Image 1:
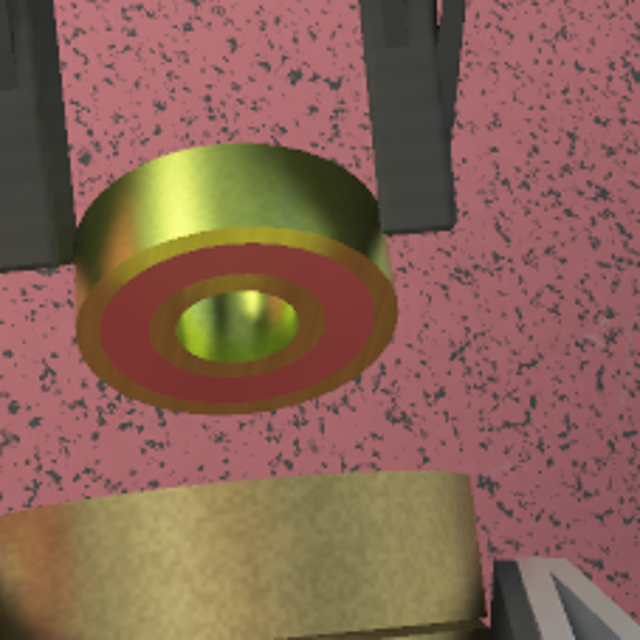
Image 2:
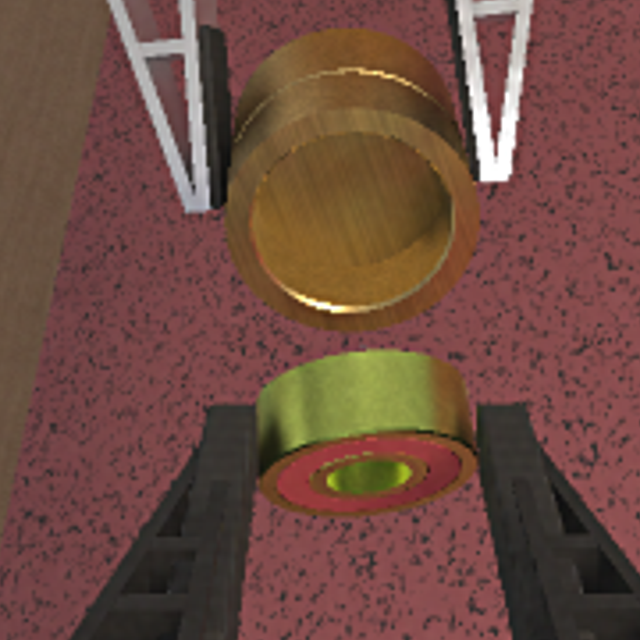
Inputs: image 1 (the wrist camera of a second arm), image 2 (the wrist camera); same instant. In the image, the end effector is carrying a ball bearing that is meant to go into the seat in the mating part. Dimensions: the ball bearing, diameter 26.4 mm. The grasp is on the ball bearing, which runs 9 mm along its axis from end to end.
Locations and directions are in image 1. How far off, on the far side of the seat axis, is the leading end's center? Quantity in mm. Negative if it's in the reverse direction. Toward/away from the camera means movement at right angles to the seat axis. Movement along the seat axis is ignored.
14

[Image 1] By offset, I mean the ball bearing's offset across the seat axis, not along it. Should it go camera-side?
Yes.

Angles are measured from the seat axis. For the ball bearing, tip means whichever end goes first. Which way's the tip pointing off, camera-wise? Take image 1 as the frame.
Toward the camera.

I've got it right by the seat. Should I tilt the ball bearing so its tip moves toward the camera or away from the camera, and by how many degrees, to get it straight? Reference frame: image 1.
Tip away from the camera, 25°

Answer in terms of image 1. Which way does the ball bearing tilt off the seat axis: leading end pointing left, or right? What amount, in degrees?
0°
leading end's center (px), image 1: (237,327)
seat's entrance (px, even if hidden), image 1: (228,503)
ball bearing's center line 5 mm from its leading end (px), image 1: (233,278)
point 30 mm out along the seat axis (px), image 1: (191,104)
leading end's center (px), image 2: (361,399)
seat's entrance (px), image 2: (352,223)
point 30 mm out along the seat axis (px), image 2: (366,397)
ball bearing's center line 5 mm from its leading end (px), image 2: (365,442)
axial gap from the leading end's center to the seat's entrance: 15 mm
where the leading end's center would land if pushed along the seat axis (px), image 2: (354,313)
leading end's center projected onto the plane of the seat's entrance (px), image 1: (255,514)
